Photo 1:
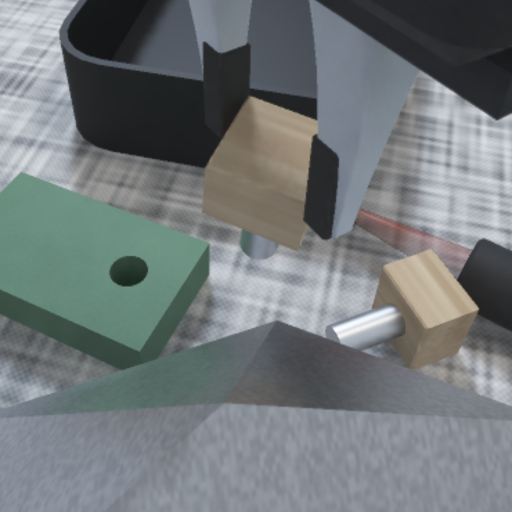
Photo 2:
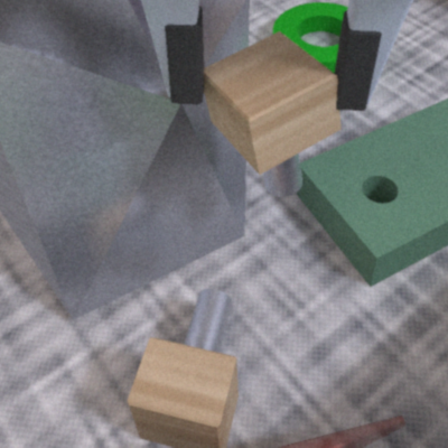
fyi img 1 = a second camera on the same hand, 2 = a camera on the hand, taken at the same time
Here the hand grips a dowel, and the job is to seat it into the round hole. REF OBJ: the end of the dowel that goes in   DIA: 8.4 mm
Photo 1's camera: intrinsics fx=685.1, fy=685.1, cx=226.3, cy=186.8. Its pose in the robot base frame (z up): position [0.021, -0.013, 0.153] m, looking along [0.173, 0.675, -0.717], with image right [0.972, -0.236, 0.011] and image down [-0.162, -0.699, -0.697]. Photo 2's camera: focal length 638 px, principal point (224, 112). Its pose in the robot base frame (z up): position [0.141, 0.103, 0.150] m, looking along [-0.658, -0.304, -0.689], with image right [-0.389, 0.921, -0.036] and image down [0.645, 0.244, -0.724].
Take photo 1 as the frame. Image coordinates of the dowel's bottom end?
(258, 242)
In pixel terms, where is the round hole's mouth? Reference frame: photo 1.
(128, 270)
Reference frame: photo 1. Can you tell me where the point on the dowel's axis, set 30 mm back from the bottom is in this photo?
(276, 154)
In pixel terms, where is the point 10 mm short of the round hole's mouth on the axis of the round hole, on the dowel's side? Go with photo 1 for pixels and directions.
(124, 245)
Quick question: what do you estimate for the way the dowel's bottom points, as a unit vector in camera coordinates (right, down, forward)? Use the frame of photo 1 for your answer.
[-0.07, 0.60, 0.80]
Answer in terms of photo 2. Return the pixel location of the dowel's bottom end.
(283, 182)
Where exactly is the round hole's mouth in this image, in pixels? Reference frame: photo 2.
(380, 189)
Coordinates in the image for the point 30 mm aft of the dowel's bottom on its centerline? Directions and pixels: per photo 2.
(266, 79)
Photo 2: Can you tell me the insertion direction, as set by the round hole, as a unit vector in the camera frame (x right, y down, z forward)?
[0.04, 0.72, 0.69]
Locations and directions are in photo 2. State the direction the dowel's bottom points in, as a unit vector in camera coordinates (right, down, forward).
[0.17, 0.74, 0.65]
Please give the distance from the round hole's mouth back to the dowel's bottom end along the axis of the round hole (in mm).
26 mm
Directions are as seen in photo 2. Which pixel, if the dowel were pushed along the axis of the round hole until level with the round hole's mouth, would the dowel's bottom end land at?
(280, 248)
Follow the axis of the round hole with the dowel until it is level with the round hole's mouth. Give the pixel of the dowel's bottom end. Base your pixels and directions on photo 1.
(254, 310)
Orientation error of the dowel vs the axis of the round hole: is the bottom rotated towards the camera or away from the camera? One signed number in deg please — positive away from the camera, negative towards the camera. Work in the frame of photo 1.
8
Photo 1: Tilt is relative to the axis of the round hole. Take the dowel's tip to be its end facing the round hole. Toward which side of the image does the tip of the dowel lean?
Left
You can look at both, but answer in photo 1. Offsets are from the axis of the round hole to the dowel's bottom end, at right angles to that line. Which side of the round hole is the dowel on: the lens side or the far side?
the lens side
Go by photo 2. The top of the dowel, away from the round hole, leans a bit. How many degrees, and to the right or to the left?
8° to the left
